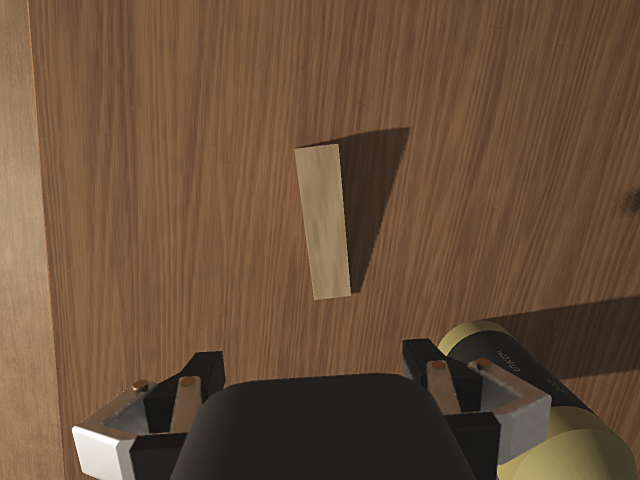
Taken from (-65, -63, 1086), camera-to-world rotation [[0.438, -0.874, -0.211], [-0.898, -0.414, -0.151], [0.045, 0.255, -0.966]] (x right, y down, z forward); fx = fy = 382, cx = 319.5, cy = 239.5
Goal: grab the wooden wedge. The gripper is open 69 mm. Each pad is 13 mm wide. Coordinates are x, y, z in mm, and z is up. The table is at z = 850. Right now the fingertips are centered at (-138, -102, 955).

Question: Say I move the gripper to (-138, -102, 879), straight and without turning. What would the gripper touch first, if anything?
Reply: Nothing

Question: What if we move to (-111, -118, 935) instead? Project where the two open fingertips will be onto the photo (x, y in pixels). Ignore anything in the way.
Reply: (292, 301) and (451, 292)

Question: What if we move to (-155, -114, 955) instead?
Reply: (235, 410) and (406, 398)
